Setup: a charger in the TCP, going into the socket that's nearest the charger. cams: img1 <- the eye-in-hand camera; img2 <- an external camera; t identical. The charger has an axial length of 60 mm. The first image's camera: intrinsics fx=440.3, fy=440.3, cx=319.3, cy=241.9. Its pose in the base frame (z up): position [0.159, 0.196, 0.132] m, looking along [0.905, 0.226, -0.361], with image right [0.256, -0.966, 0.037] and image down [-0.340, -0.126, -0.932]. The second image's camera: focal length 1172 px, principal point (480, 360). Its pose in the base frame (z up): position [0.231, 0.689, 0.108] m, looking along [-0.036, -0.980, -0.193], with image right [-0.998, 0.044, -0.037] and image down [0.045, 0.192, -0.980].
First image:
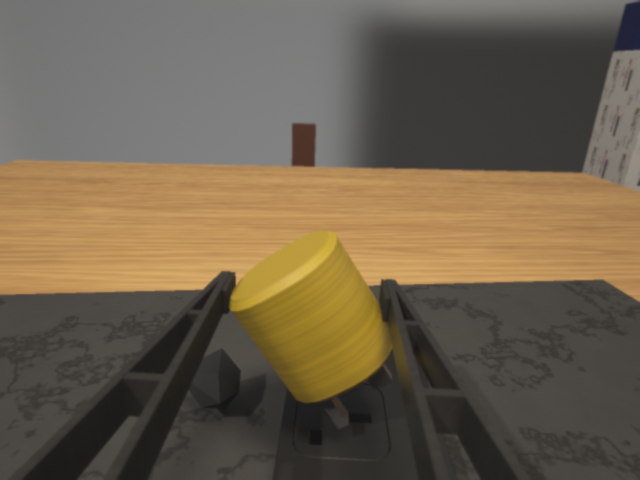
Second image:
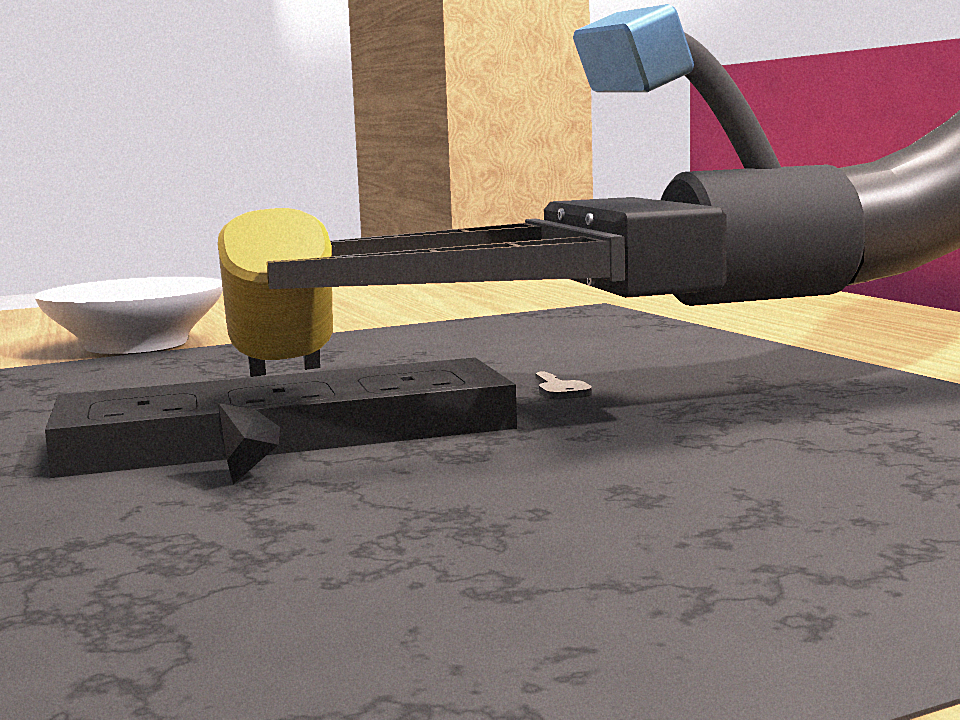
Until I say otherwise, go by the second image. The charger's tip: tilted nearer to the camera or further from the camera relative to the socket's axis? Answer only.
further

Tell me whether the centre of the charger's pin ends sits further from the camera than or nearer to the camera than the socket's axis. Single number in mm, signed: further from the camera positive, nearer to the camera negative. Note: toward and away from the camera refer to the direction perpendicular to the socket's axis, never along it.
8.7

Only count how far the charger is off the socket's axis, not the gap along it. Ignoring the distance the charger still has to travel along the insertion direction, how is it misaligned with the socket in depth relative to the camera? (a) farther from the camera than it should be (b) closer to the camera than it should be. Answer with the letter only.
a

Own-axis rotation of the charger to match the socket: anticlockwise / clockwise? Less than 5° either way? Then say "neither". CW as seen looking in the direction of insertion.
neither
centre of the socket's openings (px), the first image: (341, 416)
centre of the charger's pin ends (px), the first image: (365, 391)
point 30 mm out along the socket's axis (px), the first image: (345, 352)
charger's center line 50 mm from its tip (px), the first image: (295, 286)
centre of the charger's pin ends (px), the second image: (281, 353)
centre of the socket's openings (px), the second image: (280, 393)
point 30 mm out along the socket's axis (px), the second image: (275, 320)
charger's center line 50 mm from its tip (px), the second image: (275, 260)
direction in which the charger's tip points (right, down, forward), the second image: [-0.07, 0.71, 0.70]
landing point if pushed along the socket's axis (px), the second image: (284, 388)
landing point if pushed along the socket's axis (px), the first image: (362, 421)

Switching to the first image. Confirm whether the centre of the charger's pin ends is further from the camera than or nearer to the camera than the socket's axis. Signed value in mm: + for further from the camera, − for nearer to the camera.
-1.5

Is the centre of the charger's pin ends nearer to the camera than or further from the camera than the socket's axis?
nearer
